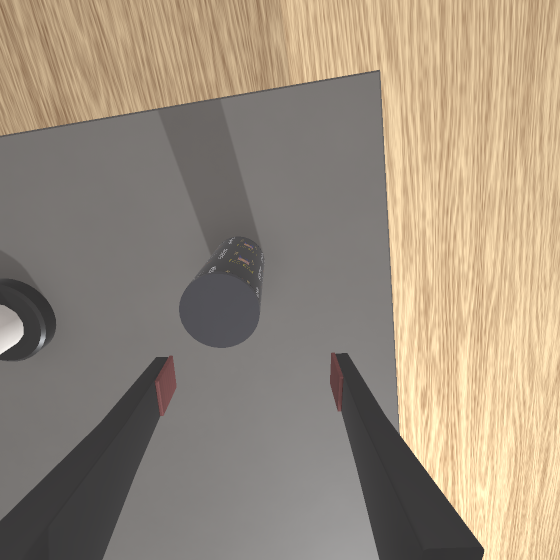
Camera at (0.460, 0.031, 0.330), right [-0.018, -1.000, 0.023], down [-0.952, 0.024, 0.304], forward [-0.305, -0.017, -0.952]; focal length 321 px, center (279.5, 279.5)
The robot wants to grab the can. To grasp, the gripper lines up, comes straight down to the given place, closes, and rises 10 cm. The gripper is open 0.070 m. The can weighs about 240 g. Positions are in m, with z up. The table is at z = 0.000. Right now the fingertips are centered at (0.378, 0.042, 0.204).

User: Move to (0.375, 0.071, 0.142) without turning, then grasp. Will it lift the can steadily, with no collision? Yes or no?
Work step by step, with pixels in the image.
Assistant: Open fingertips: (157, 320) and (267, 318)
Their height above the table: 0.142 m
Way in: clear.
Between the pads: nothing. They close 0.008 m short of it.
Answer: No

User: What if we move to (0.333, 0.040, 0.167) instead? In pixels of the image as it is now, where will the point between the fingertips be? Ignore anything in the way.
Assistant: (262, 399)

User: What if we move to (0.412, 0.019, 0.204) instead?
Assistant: (303, 297)

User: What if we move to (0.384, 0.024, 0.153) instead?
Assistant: (286, 309)

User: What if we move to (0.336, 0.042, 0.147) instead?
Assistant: (260, 374)
